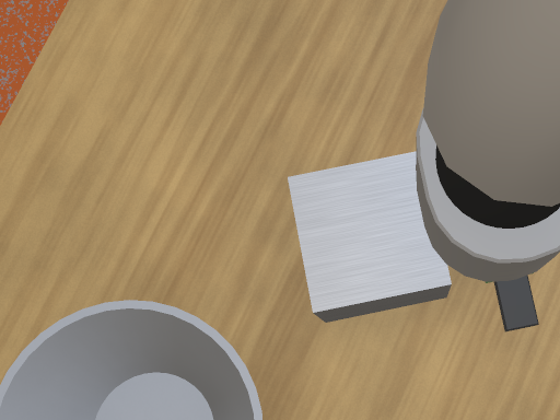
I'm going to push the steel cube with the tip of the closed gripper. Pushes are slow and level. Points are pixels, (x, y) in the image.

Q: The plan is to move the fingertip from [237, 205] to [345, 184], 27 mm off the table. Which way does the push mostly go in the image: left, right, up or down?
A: right

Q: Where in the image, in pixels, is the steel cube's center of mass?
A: [371, 240]

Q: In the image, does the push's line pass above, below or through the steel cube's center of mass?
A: Above it

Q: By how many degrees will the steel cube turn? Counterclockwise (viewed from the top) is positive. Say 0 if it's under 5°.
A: -20
